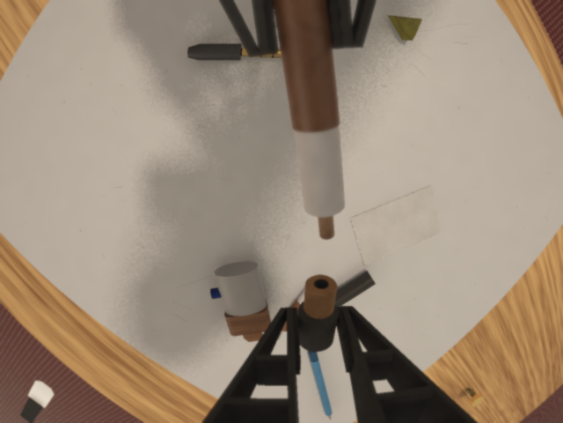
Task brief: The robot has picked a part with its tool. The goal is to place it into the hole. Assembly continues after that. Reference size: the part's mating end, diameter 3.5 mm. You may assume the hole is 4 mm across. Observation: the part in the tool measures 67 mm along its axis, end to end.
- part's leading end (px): (327, 235)
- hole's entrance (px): (321, 284)
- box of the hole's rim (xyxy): [313, 279, 328, 289]
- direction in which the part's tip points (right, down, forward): [0.15, 0.84, 0.53]
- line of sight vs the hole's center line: 48 degrees
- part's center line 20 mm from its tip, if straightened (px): (333, 151)
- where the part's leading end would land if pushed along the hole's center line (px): (321, 288)
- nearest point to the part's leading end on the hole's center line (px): (326, 231)
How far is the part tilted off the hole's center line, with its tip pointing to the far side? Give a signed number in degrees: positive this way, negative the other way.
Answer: 5
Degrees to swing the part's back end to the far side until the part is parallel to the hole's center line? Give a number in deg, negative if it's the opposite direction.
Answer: 5
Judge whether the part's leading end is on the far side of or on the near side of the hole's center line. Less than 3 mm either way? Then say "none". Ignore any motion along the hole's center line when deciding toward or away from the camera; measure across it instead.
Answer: none
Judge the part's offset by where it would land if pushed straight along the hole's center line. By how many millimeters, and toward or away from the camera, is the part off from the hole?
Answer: 1.7 mm toward the camera.
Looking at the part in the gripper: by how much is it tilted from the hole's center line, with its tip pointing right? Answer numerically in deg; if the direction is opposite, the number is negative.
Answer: 8
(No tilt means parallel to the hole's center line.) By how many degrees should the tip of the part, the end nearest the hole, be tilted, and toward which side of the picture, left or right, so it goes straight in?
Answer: 8° to the left
